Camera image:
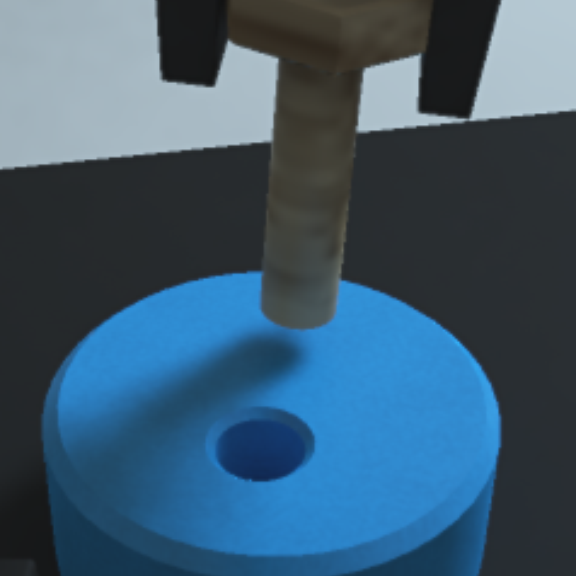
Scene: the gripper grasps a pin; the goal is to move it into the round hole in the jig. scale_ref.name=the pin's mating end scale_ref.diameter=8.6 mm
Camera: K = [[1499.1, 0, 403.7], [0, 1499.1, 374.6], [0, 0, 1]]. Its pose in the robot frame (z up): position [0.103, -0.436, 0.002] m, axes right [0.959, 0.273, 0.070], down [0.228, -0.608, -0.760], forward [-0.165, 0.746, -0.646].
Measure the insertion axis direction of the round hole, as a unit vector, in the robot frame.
[0.00, 0.00, -1.00]
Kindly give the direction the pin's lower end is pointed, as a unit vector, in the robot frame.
[-0.04, -0.04, -1.00]
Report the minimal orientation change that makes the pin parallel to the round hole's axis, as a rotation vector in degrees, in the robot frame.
[2, -2, 0]
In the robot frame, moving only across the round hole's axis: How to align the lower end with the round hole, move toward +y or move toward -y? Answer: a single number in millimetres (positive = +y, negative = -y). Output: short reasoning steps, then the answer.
Move to the right ≈ -3.8 mm, along [0.95, 0.32, 0.00]
Move further from the camera ≈ -17.6 mm, along [-0.32, 0.95, 0.00]
y: -3.8 × 0.32 + -17.6 × 0.95 = -17.9 mm
Final answer: -17.9
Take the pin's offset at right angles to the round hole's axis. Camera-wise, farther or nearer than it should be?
Farther
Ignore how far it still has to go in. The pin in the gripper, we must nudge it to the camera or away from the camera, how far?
To the camera, 17.6 mm.
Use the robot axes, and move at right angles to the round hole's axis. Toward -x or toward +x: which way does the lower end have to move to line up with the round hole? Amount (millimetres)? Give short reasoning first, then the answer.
Move to the right ≈ -3.8 mm, along [0.95, 0.32, 0.00]
Move further from the camera ≈ -17.6 mm, along [-0.32, 0.95, 0.00]
x: -3.8 × 0.95 + -17.6 × -0.32 = 2.0 mm
Final answer: 2.0 mm +x
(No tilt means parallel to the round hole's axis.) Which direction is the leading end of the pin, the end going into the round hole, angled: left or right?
left
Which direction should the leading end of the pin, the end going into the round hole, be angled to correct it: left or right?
right
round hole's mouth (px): [260, 443]
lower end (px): [298, 306]
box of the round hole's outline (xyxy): [214, 412, 305, 474]
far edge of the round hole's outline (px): [261, 412]
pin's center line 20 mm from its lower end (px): [312, 152]
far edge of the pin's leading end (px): [298, 284]
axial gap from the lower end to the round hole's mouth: 4.6 mm
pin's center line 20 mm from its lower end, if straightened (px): [302, 154]
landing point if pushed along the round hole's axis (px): [297, 338]
